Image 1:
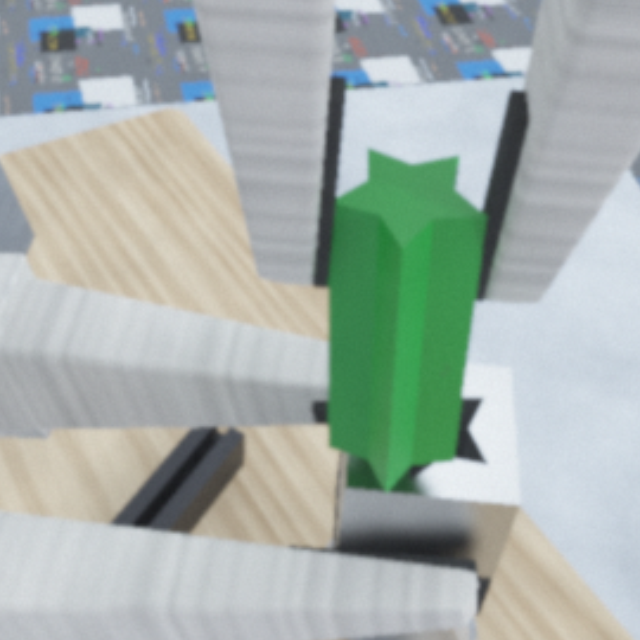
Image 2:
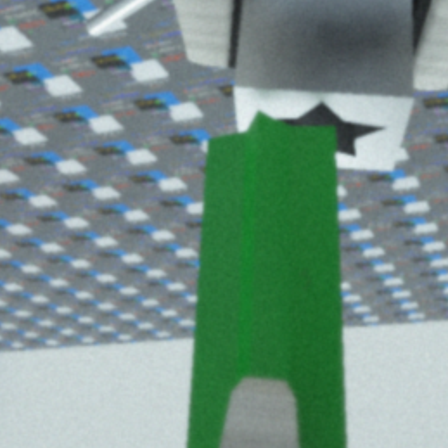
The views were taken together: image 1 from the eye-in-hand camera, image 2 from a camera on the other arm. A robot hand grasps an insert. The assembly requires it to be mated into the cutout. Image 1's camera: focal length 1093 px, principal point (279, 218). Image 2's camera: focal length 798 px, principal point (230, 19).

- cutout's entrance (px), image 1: (432, 425)
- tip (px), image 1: (392, 438)
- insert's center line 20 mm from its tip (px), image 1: (399, 331)
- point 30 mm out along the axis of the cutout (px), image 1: (467, 274)
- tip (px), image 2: (275, 142)
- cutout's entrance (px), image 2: (319, 132)
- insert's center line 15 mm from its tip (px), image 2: (273, 266)
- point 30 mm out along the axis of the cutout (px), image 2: (309, 387)
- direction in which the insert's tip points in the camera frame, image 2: [0.05, -0.80, 0.59]
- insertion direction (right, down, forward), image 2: [0.10, -0.84, 0.54]
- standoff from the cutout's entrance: 4.3 mm
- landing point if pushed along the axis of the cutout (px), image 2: (277, 110)
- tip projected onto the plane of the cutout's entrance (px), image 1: (388, 456)
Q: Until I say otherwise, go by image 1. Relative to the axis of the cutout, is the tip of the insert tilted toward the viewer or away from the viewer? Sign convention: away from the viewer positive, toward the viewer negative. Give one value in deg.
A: -2.5
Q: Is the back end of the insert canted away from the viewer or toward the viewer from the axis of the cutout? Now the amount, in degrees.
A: away, 2.5 degrees
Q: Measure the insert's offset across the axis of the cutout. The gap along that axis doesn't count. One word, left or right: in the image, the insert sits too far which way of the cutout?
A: left
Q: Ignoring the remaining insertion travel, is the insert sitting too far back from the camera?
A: No.
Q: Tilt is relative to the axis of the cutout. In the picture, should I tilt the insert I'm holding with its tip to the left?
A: Yes
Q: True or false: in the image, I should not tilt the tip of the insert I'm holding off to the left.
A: False
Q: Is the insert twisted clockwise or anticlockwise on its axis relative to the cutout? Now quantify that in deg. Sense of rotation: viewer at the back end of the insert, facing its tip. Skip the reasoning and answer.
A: anticlockwise, 13.7 degrees
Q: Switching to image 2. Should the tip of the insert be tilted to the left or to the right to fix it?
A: The tip should be tilted to the right.
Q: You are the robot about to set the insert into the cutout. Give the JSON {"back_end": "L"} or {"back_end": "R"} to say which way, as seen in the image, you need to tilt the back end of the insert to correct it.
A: {"back_end": "L"}
